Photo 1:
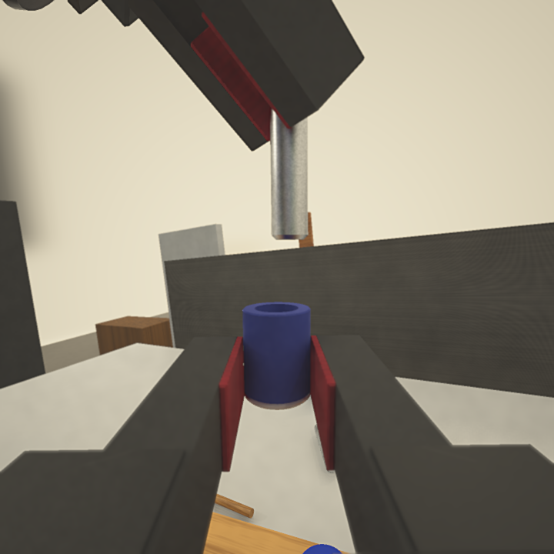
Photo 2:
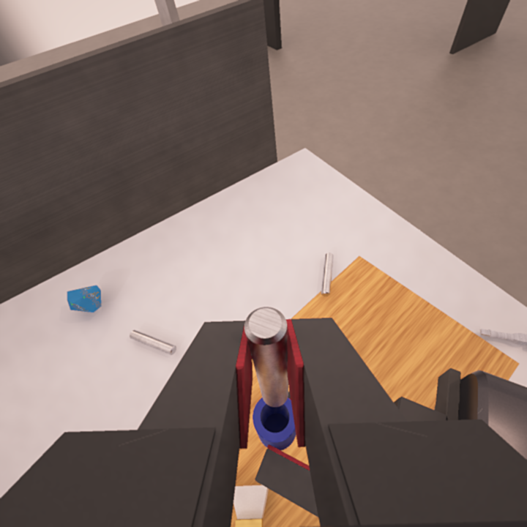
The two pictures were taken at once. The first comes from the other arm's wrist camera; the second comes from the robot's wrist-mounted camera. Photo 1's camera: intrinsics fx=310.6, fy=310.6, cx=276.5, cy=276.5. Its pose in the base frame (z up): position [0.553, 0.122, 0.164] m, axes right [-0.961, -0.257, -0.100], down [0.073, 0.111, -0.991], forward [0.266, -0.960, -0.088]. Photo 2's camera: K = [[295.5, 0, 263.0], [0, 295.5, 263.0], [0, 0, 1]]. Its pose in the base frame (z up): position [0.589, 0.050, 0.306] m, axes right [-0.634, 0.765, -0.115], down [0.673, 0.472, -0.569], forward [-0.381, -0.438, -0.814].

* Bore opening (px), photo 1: (276, 307)
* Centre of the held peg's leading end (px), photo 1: (289, 239)
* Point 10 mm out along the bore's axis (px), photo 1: (276, 277)
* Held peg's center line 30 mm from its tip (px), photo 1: (289, 142)
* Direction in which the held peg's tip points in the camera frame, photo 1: [0.01, 1.00, 0.09]
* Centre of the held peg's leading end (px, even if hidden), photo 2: (275, 393)
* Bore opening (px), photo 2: (274, 416)
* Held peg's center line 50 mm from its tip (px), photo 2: (268, 346)
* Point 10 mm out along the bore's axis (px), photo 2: (273, 411)
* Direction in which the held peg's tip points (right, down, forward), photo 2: [0.07, 0.63, 0.77]
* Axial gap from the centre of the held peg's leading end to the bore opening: 22 mm
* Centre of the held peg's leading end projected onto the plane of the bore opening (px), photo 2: (276, 406)
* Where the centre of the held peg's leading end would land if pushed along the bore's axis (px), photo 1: (290, 307)
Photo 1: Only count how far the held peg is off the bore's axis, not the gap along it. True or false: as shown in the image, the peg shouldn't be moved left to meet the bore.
False
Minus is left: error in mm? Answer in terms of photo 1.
4 mm
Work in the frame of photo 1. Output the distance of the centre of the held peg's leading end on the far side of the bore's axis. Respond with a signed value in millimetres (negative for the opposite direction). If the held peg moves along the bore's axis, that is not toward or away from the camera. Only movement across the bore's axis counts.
1
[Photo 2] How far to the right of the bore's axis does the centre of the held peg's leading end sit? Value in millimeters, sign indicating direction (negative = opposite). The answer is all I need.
1
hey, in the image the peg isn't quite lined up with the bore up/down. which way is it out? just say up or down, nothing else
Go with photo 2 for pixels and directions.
up
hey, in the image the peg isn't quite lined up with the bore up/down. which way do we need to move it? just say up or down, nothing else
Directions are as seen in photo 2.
down
